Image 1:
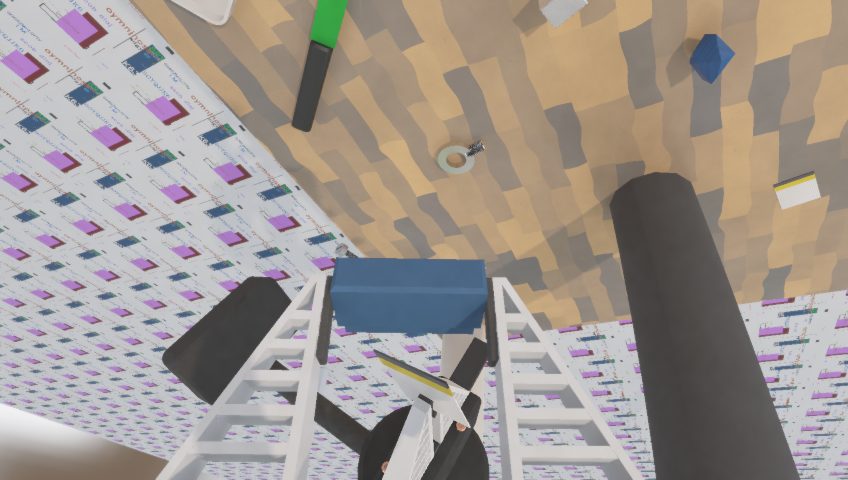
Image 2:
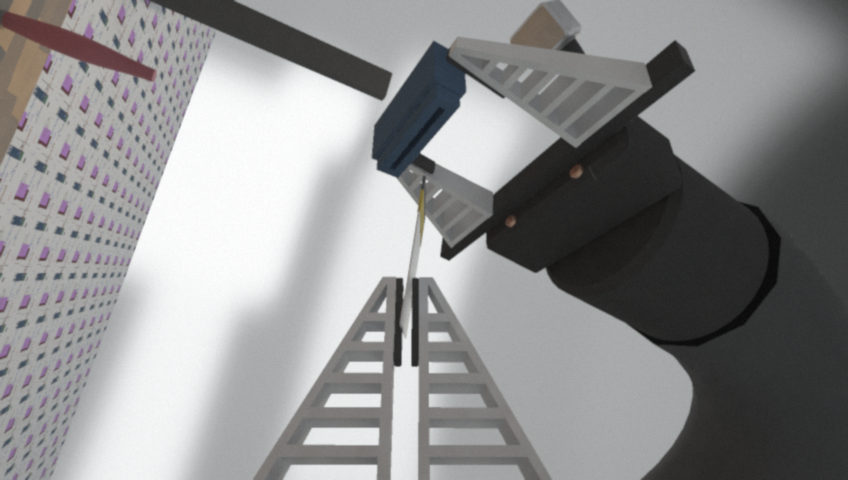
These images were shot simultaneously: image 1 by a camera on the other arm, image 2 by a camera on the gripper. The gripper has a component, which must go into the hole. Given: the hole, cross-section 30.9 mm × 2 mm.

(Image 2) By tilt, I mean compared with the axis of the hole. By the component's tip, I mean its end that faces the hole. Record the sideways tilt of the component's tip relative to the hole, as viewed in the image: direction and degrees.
Right, 8°

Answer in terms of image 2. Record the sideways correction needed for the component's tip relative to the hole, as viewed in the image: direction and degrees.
Left, 8°

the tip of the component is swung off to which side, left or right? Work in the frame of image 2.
right

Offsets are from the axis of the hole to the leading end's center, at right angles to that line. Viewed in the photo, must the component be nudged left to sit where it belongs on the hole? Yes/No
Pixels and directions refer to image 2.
Yes

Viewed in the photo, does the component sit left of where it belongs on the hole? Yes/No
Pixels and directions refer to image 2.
No

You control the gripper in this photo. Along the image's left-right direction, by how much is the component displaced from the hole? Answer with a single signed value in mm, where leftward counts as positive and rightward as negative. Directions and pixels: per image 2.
-2.9 mm

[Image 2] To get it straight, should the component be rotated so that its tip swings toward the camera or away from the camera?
Away from the camera

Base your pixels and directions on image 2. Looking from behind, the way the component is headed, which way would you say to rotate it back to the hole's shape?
Clockwise.

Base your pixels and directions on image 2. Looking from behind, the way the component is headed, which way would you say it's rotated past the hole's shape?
Counterclockwise.

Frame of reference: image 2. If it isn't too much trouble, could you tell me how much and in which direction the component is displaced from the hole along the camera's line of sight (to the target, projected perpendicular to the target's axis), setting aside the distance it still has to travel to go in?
1.0 mm away from the camera

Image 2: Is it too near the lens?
No
